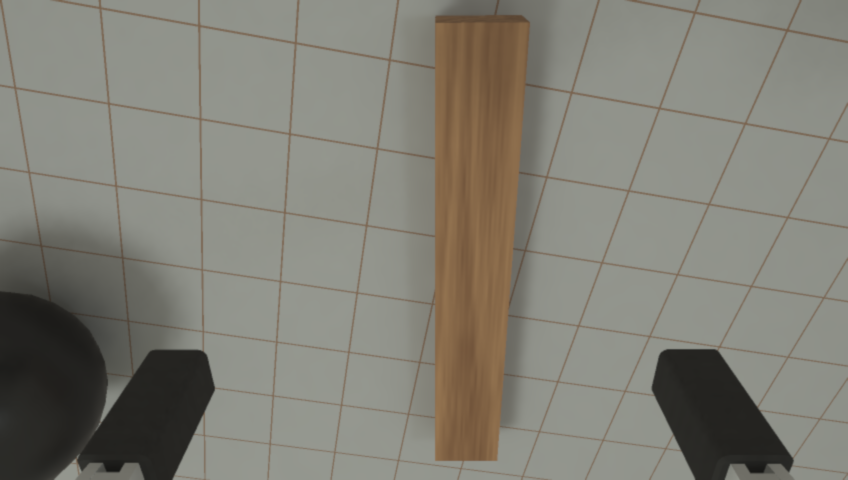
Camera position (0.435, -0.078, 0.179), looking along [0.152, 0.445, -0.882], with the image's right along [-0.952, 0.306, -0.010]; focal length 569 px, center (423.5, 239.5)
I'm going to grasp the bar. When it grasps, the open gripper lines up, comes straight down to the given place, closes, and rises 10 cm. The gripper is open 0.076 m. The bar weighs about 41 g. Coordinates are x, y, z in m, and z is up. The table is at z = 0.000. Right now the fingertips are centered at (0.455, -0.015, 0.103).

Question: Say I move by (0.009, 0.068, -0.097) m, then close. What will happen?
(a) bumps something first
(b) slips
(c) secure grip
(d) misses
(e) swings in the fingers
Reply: c

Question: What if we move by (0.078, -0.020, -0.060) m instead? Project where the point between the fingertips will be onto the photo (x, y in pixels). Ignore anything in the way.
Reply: (134, 232)
